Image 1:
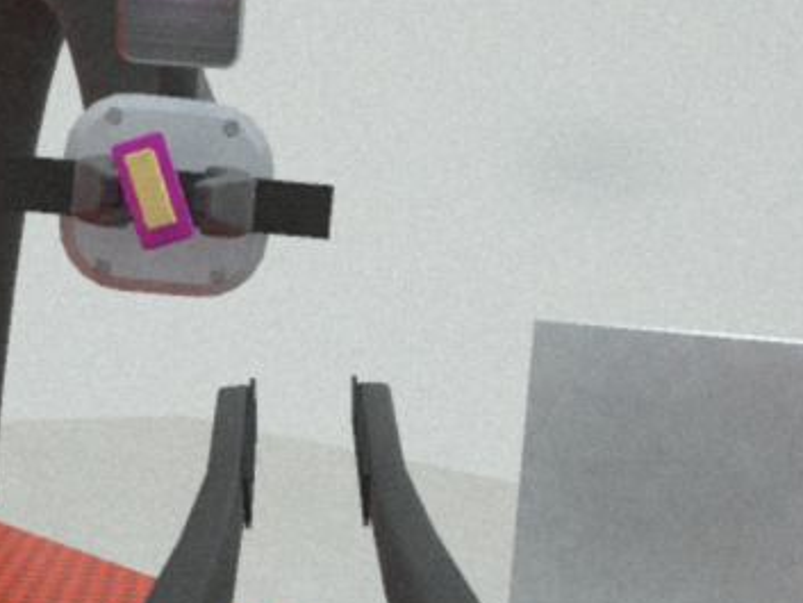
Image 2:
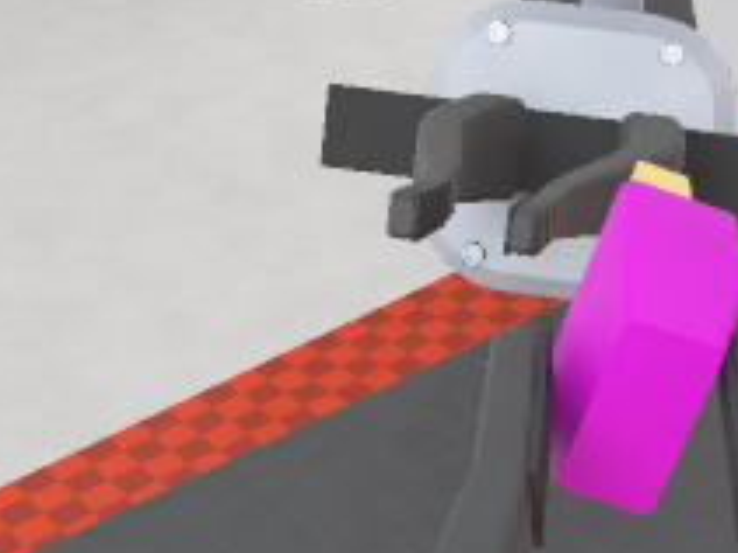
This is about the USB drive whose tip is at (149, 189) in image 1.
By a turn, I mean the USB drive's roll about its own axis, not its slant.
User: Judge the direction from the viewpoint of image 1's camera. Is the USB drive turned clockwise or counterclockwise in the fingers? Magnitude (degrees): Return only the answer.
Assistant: Counterclockwise, 22.6°
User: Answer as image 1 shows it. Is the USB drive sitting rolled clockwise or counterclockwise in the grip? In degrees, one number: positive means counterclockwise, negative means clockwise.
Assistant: 22.6
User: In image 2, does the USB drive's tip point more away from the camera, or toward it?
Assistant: Away
